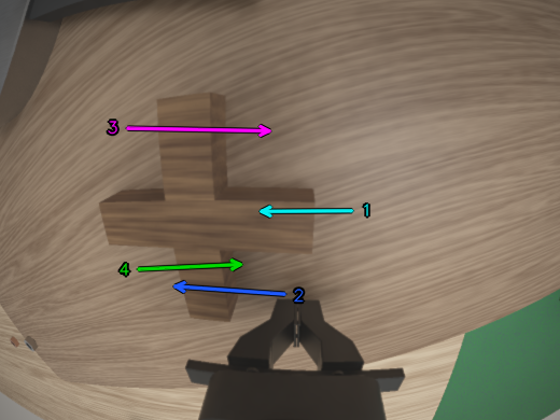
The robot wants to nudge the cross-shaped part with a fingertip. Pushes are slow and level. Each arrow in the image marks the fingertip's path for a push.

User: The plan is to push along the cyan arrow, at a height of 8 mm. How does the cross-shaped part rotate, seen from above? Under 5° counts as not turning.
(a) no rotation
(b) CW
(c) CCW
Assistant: a
